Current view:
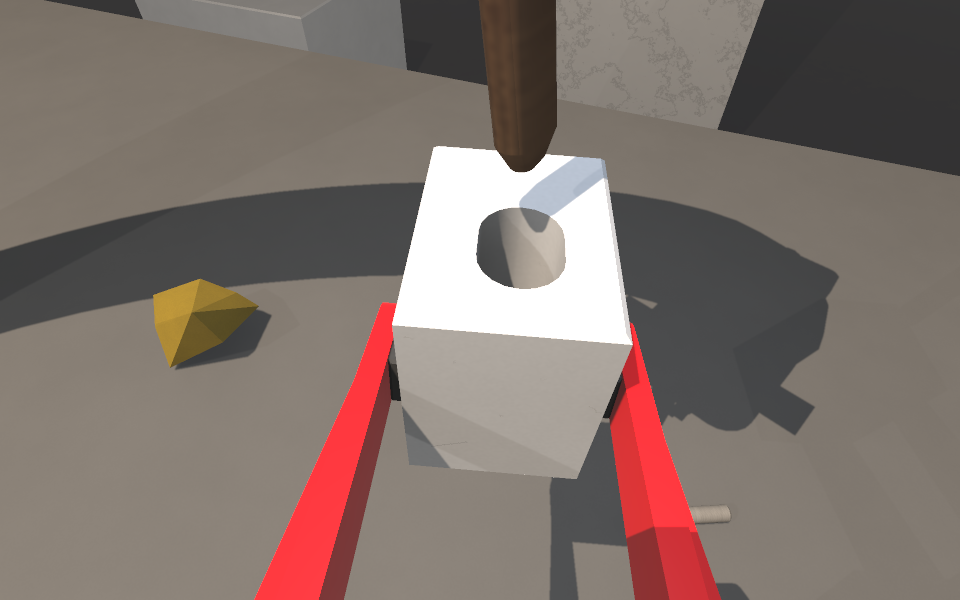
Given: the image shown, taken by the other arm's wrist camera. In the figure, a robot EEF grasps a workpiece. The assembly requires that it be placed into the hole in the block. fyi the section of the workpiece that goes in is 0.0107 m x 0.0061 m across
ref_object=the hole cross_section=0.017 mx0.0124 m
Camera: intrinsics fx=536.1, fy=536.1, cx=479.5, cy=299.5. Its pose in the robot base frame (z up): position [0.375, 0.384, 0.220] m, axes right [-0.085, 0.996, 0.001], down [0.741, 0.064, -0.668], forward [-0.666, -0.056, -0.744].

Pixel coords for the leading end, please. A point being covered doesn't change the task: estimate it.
(527, 159)
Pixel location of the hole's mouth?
(521, 245)
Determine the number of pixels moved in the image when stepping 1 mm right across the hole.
7.1
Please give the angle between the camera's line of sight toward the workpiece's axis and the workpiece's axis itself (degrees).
57°
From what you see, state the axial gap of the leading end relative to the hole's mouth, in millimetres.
8.6 mm
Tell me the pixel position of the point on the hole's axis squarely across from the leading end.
(528, 195)
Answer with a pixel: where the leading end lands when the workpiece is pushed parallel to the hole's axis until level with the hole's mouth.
(521, 208)
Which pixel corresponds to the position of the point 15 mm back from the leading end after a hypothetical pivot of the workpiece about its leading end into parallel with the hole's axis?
(541, 50)
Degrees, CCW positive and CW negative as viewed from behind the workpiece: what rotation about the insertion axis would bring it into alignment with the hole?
29°
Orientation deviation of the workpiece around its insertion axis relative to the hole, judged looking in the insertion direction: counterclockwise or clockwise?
clockwise
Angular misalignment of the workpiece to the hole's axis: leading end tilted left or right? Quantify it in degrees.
right, 9°
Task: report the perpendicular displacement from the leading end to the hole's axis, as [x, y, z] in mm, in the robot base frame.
[8.2, 0.3, 0.0]
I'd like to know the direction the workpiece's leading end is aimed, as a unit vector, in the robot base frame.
[0.00, 0.11, -0.99]
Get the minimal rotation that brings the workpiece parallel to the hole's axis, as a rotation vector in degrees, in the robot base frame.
[-9, 0, 0]
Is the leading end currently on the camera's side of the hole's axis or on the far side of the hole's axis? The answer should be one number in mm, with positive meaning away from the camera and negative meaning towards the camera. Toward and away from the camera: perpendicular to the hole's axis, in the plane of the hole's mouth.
+8.2
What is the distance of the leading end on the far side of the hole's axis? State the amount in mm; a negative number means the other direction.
+8.2
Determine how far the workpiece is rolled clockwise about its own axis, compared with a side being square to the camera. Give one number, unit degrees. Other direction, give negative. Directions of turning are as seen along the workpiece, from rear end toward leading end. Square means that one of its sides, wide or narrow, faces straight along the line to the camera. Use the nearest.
+32
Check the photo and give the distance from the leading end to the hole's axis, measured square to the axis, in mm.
8.2 mm
